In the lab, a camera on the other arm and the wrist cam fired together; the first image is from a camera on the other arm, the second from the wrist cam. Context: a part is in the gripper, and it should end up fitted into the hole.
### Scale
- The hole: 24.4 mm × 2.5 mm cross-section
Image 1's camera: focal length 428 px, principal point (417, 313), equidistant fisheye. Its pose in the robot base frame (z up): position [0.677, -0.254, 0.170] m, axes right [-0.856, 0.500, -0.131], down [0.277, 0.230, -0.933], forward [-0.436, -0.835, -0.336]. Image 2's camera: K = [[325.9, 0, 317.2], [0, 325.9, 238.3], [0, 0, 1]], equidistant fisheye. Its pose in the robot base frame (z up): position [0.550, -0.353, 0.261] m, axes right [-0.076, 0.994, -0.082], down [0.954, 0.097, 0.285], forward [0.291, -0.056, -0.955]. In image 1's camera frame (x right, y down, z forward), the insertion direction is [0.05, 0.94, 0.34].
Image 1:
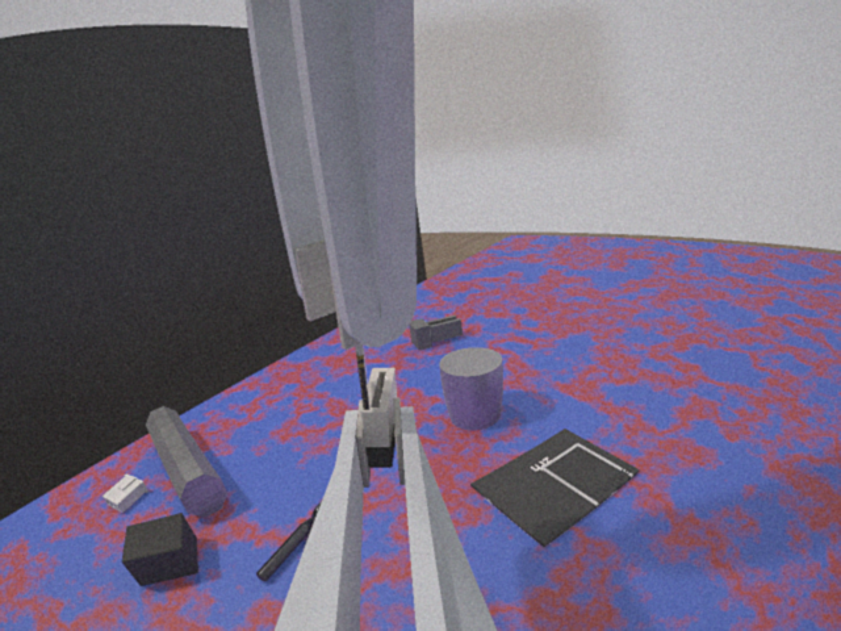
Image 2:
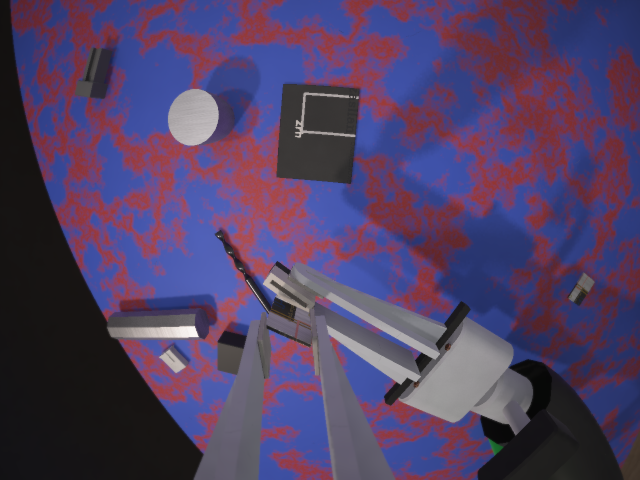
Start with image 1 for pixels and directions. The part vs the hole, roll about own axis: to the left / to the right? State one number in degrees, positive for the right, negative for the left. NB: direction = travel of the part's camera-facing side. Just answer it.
11
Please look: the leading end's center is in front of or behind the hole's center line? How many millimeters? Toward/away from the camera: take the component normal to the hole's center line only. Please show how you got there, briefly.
Image 1: leading end at (365, 390), hole at (378, 388)
Image 2: leading end at (294, 307), hole at (288, 294)
Let g be the gap along the axis, d the offset away from image 1's camera, and s the offset to the right in image 1
s ≈ -4.7 mm
In image 1 it looks -0.4 mm out along the axis: 0.87 g + 0.49 d + 0.01 s = -0.4
In image 2 it looks 5.0 mm across the axis (right is positive): -0.99 d + 0.16 s = 5.0
Solving: g = 2.9 mm, d = -5.8 mm
So: 5.8 mm in front
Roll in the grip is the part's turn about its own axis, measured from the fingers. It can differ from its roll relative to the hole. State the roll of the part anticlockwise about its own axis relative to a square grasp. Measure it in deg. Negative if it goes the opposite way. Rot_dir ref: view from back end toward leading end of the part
-30
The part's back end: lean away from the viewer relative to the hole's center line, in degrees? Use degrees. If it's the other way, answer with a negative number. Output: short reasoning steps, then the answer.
Leading end at (365, 390)
10 mm back along its center line: (361, 363)
If it were straight, that would be at (361, 363)
The difference has a component of 0.2 px toward the viewer
At about 1.38 px/mm, that's 0.2 / 1.38 = 0.1 mm
Its back end leans asin(0.1 / 10) = 1° that way, so its leading end points away from the viewer
So: -1
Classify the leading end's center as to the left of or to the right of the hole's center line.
left
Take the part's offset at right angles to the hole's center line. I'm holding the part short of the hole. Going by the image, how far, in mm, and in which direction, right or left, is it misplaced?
4.7 mm, left
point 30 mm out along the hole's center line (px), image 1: (370, 305)
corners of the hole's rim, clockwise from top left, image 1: (379, 371), (386, 371), (378, 407), (370, 407)
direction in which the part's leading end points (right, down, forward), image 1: [0.05, 0.93, 0.35]
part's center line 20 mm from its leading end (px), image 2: (290, 324)
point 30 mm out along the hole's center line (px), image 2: (281, 318)
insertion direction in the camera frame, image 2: [0.03, -0.22, 0.97]
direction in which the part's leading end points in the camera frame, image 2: [0.02, -0.23, 0.97]
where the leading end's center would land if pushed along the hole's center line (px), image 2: (294, 305)
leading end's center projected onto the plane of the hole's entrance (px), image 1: (366, 398)
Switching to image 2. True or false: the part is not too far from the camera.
False
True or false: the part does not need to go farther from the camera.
True
